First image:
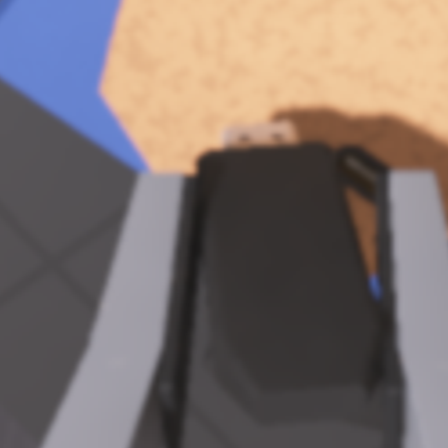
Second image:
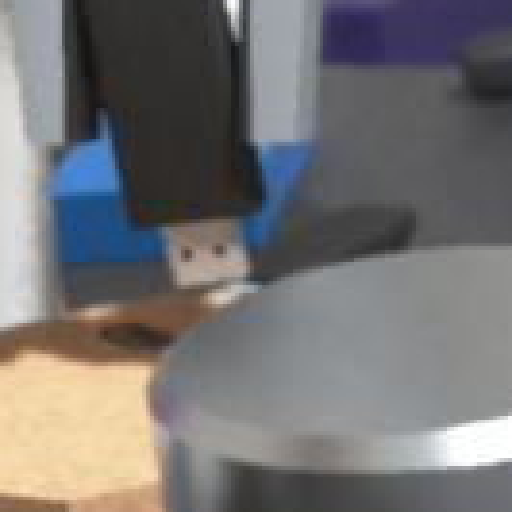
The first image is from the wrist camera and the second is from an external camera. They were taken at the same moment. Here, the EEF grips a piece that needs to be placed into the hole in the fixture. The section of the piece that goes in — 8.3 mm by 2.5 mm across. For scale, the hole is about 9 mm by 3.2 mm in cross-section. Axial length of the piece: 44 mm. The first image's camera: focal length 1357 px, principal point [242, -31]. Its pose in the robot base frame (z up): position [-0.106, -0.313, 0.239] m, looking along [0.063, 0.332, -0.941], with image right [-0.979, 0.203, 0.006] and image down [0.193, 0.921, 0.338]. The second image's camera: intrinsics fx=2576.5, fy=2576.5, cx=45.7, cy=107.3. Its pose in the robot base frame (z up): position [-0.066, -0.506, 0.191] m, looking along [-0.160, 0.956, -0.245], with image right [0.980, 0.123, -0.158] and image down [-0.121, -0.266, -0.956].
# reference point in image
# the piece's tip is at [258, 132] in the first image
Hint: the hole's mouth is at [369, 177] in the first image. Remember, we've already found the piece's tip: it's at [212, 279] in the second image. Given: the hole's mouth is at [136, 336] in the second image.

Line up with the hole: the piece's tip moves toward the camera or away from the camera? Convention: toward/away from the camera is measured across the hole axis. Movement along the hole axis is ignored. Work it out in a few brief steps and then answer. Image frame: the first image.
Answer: The first image: tip at [258, 132], hole at [369, 177]
The second image: tip at [212, 279], hole at [136, 336]
Let g be the gap along the axis, d the offset away from the first image's camera, and s the offset to the right in the first image
s ≈ -12.1 mm
In the first image it looks -7.0 mm out along the axis: 0.48 g + 0.87 d + 0.07 s = -7.0
In the second image it looks 4.7 mm out along the axis: 0.94 g + 0.33 d + 0.07 s = 4.7
Solving: g = 10.4 mm, d = -12.8 mm
Answer: Away
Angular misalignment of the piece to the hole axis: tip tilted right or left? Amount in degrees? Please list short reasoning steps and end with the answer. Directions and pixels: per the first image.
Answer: Tip at [258, 132]
30 mm back along its center line: [289, 298]
If it were straight, that would be at [263, 282]
The difference has a component of 23.3 px right
At about 11.07 px/mm, that's 23.3 / 11.07 = 2.1 mm
Its rear end leans asin(2.1 / 30) = 4° that way, so its tip points left
Answer: Left, 4 degrees
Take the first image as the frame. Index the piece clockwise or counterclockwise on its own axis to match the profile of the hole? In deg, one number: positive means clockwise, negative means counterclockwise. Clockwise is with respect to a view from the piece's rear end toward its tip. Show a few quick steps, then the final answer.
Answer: Across its tip, its midline runs from [221, 134] to [295, 129]
Matched to the hole, that would run from [229, 113] to [286, 150]
So it's rolled about 40° counterclockwise
Answer: 40
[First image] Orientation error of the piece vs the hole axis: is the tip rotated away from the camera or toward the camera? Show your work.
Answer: If it were straight, the piece would be seen about 27° from end-on
It's seen about 30° from end-on
Its rear end leans 30 - 27 = 3° away from the camera, so its tip points toward the camera
Answer: Toward
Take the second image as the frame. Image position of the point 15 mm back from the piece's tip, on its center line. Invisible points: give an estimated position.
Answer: [183, 144]
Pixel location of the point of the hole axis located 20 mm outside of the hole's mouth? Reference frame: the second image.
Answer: [109, 169]
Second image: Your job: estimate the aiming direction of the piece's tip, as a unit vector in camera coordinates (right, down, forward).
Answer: [0.21, 0.96, 0.16]
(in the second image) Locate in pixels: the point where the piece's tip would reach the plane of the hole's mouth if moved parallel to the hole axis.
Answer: [226, 370]
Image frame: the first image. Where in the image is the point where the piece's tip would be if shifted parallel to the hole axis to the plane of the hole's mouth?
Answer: [256, 92]
